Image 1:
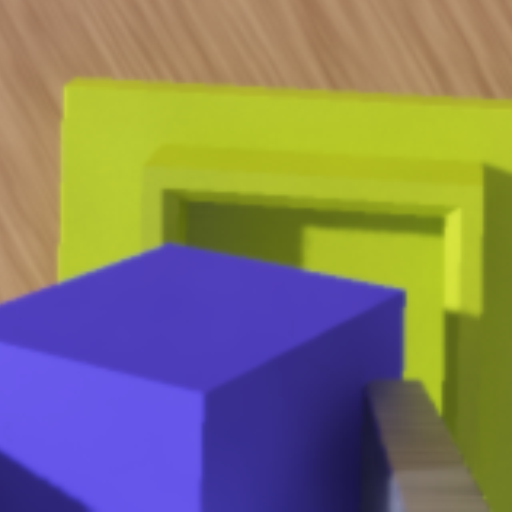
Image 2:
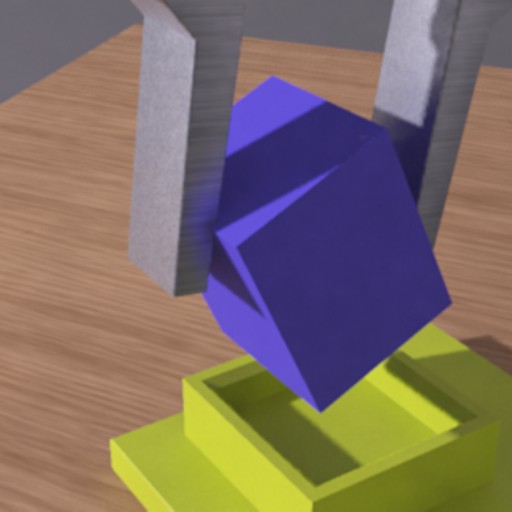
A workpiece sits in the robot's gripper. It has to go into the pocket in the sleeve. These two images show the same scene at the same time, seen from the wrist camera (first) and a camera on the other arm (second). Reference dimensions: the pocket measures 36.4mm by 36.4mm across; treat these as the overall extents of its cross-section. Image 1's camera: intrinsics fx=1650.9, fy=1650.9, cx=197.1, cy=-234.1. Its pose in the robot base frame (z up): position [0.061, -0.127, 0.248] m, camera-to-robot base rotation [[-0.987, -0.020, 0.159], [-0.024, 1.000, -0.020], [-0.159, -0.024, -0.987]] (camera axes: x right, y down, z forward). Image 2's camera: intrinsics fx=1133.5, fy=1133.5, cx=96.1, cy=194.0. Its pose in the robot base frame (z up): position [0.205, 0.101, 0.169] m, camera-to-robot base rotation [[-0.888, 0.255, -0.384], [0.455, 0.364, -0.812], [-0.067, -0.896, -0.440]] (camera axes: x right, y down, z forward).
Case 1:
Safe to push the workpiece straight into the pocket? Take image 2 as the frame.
No. Swing the workpiece's tail end 18.7° right and 14.7° away from the camera, pivoting on its leading end. Shift the workpiece 1 mm away from the camera. Then guide it straight in.
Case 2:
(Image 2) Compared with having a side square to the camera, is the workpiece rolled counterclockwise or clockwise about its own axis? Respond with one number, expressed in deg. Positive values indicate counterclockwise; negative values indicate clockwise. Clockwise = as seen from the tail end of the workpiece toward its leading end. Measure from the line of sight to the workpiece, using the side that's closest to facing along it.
21.9
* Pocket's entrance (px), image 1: [306, 347]
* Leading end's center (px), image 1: [278, 403]
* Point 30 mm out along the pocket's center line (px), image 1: [282, 431]
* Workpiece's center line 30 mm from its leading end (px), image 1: [139, 481]
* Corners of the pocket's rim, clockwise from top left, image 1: [176, 203], [445, 220], [439, 496], [169, 472]
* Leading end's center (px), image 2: [332, 318]
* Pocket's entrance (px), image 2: [334, 398]
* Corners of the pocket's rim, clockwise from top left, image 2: [213, 382], [349, 331], [463, 415], [317, 478]
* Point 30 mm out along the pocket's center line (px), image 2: [338, 274]
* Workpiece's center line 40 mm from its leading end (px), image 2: [264, 171]
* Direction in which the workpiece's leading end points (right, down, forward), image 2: [0.42, 0.72, 0.55]
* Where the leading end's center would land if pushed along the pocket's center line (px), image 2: [329, 401]
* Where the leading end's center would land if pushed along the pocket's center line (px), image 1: [295, 349]
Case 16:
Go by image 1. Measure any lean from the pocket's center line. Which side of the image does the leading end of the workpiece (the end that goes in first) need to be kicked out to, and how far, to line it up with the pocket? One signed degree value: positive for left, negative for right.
22.9°
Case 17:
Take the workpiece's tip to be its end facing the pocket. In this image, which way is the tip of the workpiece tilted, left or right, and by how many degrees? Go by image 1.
Right, 22.9 degrees
